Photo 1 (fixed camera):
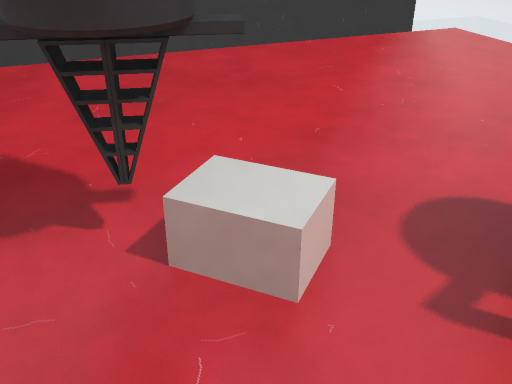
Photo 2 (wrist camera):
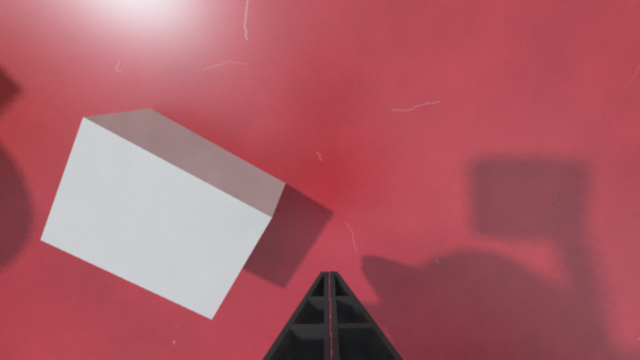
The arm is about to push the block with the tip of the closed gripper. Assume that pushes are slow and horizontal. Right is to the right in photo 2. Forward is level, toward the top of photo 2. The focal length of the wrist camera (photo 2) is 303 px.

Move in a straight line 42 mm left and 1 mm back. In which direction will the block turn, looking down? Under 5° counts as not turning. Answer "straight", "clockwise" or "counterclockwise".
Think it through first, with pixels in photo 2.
The push goes from [329, 281] to [214, 283].
In photo 2, it goes mostly left.
The center of mass is at [179, 207]. Projected to the push's height, it's at [162, 222].
The push's line passes below the center of mass.
Pushing left, below the center of mass, turns it clockwise.
Answer: clockwise
